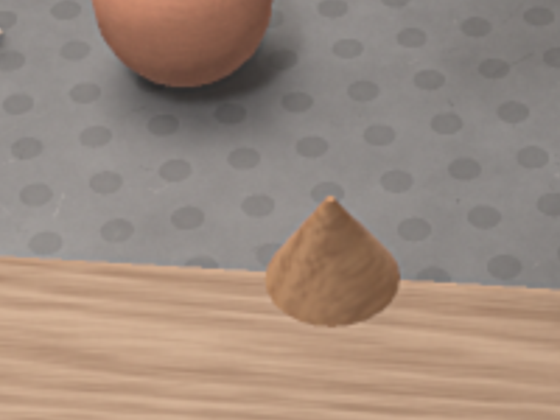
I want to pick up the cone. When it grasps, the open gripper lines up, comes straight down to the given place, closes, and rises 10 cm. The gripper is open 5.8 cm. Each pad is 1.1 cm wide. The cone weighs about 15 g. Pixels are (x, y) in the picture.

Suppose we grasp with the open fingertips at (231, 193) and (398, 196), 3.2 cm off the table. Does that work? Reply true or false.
false
